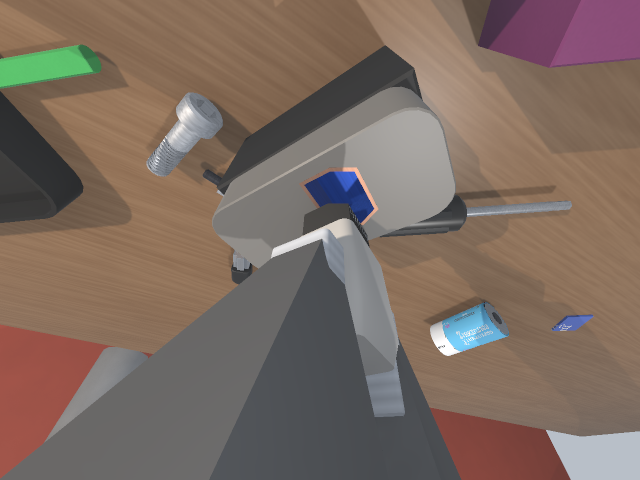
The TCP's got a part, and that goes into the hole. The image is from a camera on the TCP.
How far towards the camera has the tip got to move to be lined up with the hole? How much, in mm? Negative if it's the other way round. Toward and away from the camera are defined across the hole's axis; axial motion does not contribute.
9.5
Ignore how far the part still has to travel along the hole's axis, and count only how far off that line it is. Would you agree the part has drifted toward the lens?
No
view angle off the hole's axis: 36°
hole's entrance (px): (342, 201)
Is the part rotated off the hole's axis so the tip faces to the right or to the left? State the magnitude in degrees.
1° left
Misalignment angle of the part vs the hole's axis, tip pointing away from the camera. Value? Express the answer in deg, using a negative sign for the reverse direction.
2
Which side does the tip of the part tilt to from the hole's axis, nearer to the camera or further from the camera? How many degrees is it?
2° further
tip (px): (339, 227)
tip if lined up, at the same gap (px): (343, 204)
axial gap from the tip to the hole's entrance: 1.6 mm
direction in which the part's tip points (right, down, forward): [0.01, -0.68, 0.74]
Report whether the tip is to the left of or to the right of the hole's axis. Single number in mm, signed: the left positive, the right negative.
1.7
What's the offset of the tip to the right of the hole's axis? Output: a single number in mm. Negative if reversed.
-1.7
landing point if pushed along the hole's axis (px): (338, 224)
